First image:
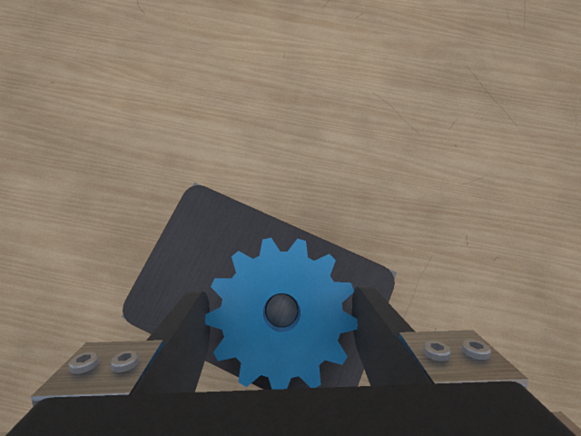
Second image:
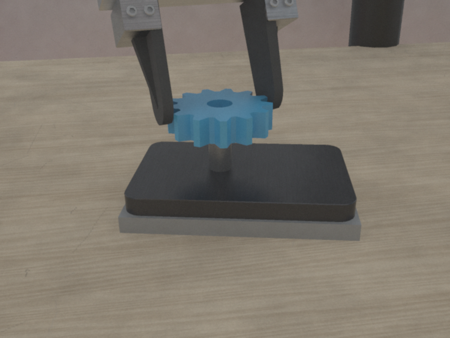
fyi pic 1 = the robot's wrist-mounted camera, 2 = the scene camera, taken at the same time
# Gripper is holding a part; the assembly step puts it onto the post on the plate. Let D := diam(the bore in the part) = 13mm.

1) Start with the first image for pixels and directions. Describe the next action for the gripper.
It's lined up and straight, so slide it straight on.
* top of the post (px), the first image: (281, 310)
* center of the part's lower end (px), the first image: (281, 310)
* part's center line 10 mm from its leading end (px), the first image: (281, 311)
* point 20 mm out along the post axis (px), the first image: (282, 314)
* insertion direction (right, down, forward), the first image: [-0.01, 0.21, 0.98]
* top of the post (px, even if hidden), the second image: (219, 129)
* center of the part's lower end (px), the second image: (220, 128)
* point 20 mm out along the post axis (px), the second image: (219, 91)
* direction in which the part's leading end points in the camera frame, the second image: [0.01, 0.90, 0.43]
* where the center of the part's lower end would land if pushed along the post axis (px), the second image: (220, 129)
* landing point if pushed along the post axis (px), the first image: (281, 310)

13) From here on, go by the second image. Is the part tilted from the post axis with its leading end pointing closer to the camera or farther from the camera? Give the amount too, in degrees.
0°
